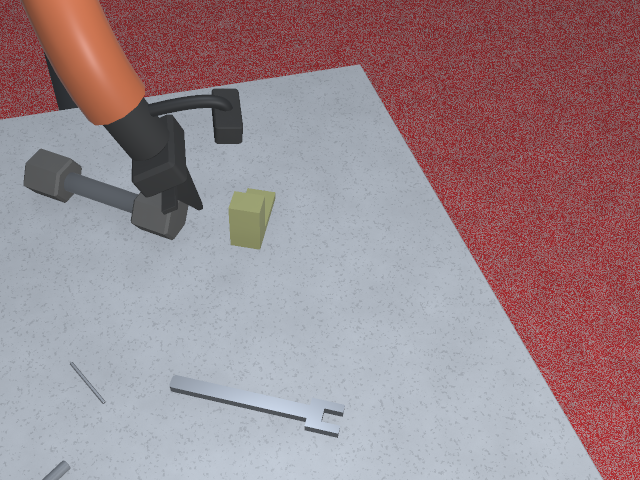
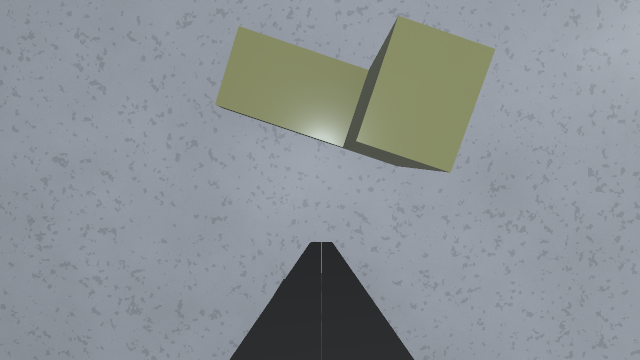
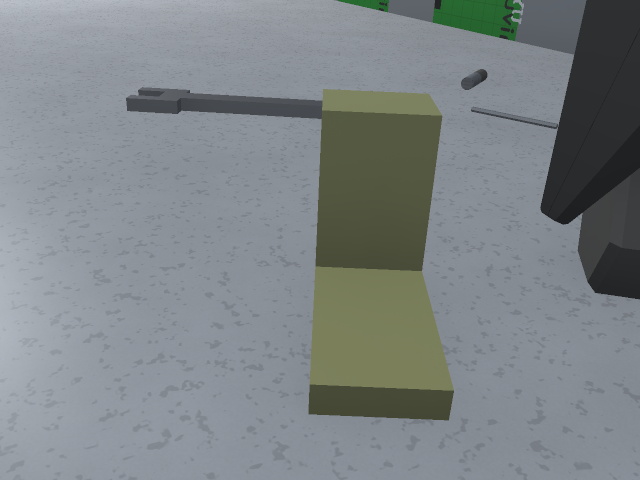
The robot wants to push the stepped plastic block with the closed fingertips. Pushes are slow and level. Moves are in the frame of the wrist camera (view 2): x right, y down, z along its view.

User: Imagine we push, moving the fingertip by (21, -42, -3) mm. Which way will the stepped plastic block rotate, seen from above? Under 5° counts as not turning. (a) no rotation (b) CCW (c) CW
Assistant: b

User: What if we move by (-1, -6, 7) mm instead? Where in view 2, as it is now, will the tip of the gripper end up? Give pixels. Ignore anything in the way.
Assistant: (319, 227)
